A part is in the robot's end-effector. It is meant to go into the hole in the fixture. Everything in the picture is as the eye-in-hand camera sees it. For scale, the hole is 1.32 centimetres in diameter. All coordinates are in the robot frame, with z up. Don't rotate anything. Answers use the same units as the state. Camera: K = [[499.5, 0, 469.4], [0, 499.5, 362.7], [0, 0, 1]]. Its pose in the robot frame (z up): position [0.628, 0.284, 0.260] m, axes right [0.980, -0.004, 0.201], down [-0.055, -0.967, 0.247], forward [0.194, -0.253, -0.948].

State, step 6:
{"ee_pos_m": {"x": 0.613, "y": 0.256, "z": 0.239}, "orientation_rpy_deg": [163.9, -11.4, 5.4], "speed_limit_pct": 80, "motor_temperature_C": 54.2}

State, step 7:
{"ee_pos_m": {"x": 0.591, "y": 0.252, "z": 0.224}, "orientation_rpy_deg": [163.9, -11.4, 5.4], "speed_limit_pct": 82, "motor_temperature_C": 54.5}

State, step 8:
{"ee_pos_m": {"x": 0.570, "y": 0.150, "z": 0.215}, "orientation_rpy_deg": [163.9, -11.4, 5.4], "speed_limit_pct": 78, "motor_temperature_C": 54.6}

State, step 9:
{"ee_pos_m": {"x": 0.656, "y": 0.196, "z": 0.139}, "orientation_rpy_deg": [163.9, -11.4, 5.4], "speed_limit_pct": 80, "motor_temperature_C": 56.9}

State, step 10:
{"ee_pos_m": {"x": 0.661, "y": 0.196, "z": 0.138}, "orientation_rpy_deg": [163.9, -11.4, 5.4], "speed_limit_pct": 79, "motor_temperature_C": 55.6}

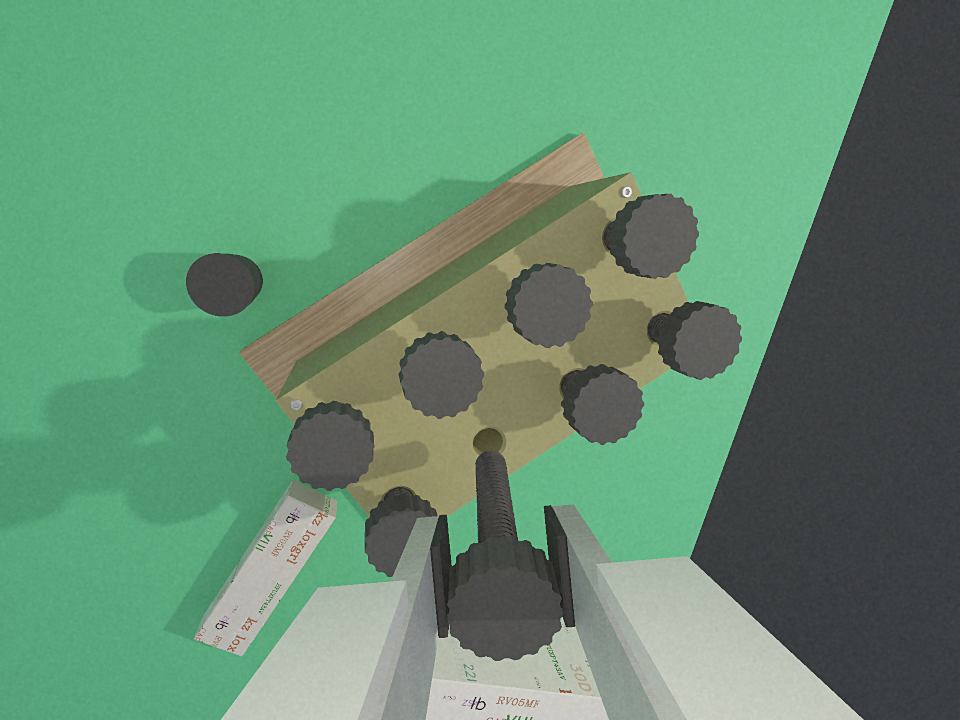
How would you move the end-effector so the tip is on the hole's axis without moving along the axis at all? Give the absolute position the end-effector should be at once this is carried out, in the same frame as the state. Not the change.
{"x": 0.666, "y": 0.194, "z": 0.138}
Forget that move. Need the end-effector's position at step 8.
{"x": 0.570, "y": 0.150, "z": 0.215}
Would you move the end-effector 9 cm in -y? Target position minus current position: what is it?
{"x": 0.000, "y": -0.090, "z": 0.000}
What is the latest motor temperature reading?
55.6 C
